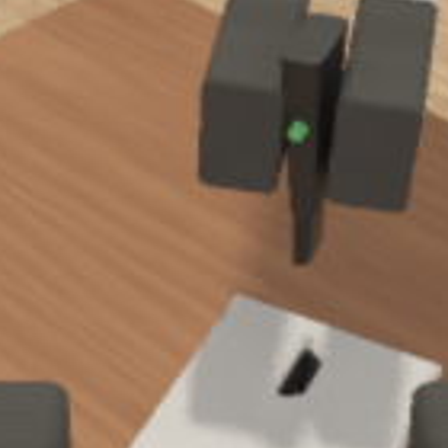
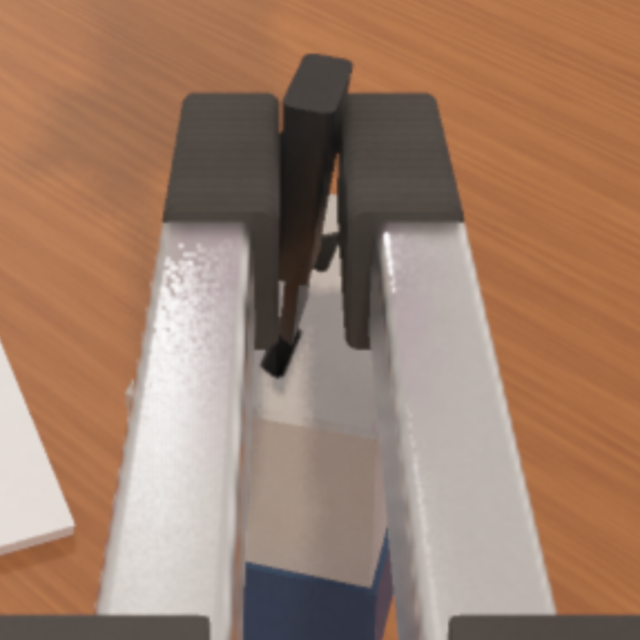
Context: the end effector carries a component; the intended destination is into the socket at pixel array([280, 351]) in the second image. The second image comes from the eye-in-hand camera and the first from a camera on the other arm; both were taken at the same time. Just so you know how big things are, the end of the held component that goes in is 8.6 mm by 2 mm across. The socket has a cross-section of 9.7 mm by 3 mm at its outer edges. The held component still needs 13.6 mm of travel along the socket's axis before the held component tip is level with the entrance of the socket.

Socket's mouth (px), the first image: (301, 374)
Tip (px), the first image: (309, 250)
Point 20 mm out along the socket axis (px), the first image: (317, 265)
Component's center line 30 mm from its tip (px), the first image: (314, 52)
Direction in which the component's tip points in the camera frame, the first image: [0.03, 0.68, 0.74]
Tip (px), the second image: (292, 320)
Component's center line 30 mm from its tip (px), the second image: (317, 98)
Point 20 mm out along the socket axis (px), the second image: (278, 224)
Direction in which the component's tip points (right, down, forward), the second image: [-0.08, 0.82, 0.57]
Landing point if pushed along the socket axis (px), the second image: (293, 406)
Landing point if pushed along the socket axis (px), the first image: (299, 323)
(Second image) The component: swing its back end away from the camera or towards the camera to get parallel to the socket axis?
Away
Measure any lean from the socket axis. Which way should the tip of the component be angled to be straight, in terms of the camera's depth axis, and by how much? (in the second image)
Toward the camera, 2°
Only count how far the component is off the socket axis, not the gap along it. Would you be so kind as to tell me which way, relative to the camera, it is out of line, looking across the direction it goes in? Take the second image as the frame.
Toward the camera
